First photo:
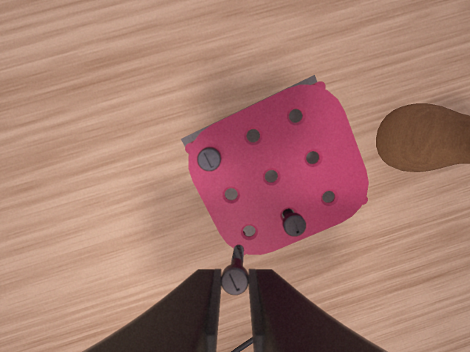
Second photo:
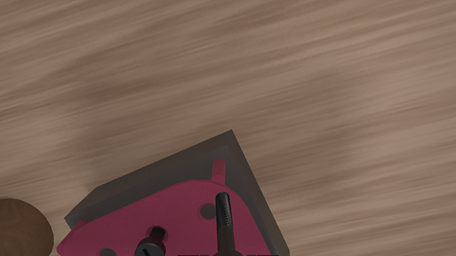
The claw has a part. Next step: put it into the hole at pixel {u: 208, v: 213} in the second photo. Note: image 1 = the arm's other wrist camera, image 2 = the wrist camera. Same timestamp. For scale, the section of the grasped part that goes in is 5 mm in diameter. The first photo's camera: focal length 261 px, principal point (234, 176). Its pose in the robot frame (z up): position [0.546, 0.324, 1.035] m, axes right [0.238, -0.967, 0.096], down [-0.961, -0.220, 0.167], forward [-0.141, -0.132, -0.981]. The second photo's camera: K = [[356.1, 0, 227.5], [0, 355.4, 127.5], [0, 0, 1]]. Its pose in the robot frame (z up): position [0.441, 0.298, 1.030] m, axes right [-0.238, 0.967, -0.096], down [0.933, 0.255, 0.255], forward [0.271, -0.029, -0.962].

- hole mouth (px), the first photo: (249, 232)
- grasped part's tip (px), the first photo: (238, 249)
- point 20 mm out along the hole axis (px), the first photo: (252, 253)
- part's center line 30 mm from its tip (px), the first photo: (235, 276)
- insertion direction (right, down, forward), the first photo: [0.00, -0.21, 0.98]
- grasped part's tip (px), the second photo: (222, 197)
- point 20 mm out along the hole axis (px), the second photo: (204, 243)
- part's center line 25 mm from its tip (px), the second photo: (226, 249)
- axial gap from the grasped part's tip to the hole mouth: 3.1 mm
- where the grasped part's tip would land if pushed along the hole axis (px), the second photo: (222, 194)
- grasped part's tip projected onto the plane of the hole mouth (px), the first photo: (238, 246)
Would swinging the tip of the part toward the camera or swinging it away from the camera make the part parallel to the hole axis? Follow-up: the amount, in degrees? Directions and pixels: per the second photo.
away, 10°
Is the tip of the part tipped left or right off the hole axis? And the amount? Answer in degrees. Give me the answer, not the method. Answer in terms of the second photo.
left, 4°
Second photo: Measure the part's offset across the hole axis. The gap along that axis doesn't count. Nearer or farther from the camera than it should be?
nearer
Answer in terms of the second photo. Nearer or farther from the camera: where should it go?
farther
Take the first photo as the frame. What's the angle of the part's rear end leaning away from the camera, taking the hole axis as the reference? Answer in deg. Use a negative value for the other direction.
-10
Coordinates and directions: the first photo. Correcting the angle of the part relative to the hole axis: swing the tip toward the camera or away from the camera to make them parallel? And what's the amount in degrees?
toward, 10°
